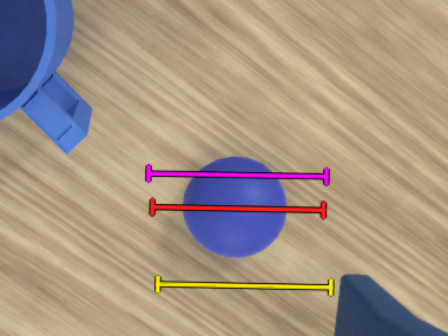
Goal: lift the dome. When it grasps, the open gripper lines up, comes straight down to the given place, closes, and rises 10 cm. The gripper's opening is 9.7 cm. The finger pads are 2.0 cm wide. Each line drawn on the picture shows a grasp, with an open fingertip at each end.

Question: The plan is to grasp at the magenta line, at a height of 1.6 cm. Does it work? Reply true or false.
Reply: false
